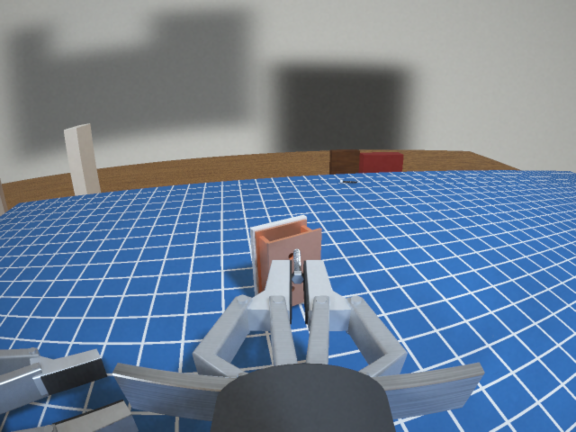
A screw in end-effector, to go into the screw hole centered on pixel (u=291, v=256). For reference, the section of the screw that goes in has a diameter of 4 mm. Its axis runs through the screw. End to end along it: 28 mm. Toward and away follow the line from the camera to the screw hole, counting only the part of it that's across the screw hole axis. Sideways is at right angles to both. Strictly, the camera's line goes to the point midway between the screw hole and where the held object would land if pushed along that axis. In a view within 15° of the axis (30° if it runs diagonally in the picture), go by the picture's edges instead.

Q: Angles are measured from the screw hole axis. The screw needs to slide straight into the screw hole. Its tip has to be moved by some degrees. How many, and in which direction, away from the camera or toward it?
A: 21 degrees, toward the camera.
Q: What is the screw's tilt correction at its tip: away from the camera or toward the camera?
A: The tip needs 21° toward the camera.
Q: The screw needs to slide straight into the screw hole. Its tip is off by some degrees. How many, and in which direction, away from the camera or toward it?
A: 21 degrees, away from the camera.
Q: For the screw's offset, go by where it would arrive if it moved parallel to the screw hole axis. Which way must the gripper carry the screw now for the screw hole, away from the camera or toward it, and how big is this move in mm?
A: Away from the camera, 8.0 mm.
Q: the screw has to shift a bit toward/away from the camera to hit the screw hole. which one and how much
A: away, 8.0 mm
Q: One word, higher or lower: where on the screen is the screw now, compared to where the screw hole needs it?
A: higher
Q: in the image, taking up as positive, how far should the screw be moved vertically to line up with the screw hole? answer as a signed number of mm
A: -4.1 mm
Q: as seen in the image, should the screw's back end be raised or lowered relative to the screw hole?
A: it should be raised.
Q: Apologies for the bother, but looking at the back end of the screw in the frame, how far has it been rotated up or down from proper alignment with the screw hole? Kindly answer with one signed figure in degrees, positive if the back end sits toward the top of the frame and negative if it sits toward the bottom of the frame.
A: -23°
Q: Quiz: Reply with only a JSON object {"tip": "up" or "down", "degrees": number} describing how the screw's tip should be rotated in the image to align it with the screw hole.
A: {"tip": "down", "degrees": 23}
